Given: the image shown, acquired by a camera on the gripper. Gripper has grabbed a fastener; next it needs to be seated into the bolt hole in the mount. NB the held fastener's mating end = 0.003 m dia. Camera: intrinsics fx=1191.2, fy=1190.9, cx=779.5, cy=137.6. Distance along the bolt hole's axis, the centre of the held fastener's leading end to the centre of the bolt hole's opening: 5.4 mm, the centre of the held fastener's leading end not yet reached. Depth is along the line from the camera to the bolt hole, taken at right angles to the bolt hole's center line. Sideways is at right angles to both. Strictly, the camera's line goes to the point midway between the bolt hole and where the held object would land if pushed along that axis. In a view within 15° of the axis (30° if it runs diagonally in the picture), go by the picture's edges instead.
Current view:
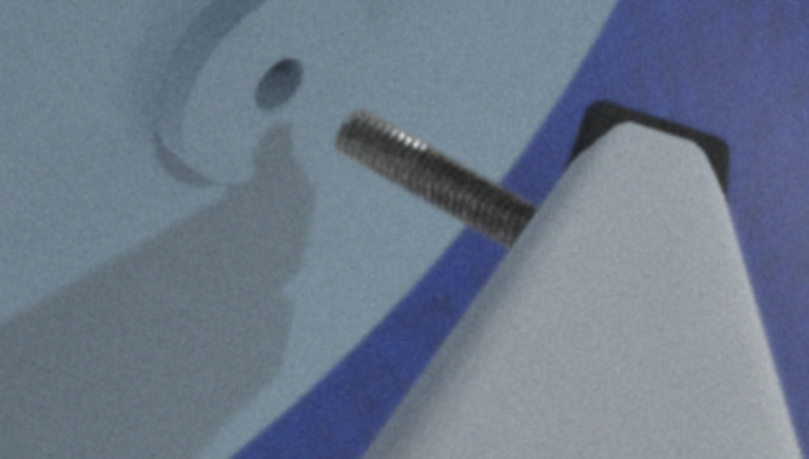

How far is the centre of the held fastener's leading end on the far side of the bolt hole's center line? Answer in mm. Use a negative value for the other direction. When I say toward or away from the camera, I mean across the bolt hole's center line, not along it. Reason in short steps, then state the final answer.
Leading end at (350, 129), bolt hole at (282, 85)
Gap along the axis ≈ 5.4 mm
Pushed straight in, it lands at (282, 82)
Its miss has a component of 1.5 px toward the camera
Scale that way ≈ 10.26 px/mm
Offset = 1.5 / 10.26 = 0.1 mm
So: -0.1
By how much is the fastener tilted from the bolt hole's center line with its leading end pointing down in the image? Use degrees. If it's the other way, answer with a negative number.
5
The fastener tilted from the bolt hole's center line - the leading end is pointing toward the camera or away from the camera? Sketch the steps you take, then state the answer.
If it were straight, the fastener would be seen about 59° from end-on
It's seen about 65° from end-on
Its back end leans 65 - 59 = 6° away from the camera, so its leading end points toward the camera
So: toward
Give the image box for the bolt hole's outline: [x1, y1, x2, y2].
[257, 59, 306, 111]
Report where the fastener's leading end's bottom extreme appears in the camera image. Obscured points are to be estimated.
(335, 151)
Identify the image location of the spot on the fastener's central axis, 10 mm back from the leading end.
(497, 212)
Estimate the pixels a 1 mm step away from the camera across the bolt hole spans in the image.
10.2
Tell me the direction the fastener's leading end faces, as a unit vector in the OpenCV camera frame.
[-0.87, -0.47, 0.13]
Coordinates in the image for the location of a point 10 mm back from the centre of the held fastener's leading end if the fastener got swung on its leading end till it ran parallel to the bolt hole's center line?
(483, 221)
